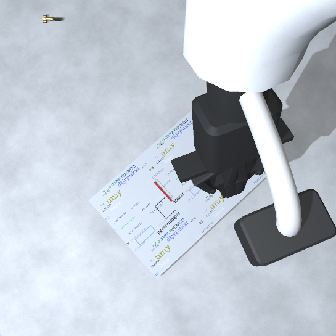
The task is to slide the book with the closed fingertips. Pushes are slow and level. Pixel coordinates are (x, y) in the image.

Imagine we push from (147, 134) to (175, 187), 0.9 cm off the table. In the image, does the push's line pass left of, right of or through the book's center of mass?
Through it

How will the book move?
It slides along with almost no turn.
